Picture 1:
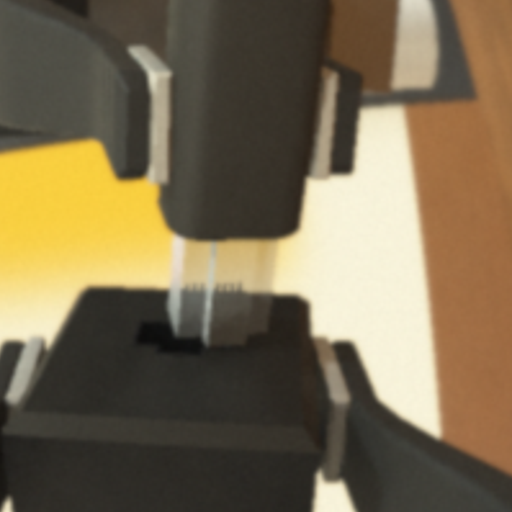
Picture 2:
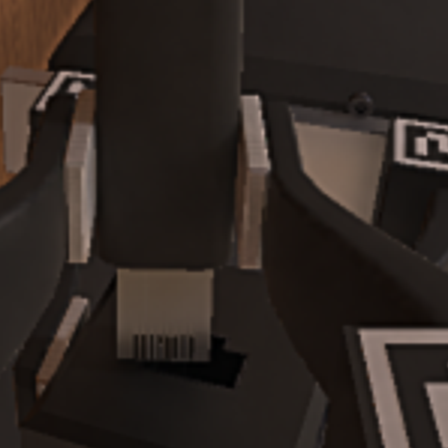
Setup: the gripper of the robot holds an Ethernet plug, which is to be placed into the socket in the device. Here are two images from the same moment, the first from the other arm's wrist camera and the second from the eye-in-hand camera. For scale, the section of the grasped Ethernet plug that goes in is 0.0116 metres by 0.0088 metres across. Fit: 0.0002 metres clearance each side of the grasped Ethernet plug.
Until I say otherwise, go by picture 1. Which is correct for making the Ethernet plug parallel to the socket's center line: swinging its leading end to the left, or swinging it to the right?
Right
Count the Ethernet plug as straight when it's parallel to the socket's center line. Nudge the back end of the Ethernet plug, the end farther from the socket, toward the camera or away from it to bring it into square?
Away from it
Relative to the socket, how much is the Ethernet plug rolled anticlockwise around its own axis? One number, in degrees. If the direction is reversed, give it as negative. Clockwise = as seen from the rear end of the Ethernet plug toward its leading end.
16.6
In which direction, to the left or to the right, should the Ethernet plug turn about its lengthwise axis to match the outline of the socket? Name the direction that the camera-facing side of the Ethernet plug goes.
Left
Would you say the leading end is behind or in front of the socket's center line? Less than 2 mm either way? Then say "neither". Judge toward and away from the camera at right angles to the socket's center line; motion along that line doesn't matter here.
neither
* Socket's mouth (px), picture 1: x=183, y=334
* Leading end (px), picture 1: x=216, y=322
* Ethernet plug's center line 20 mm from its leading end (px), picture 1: x=231, y=179
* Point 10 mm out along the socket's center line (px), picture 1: x=183, y=262
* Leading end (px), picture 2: x=164, y=347
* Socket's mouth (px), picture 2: x=196, y=361
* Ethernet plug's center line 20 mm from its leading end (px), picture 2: x=166, y=209
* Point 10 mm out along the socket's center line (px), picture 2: x=201, y=302
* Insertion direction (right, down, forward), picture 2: [-0.04, 0.86, 0.52]
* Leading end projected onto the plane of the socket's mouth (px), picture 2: x=163, y=356
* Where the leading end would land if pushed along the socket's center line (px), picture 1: x=216, y=334
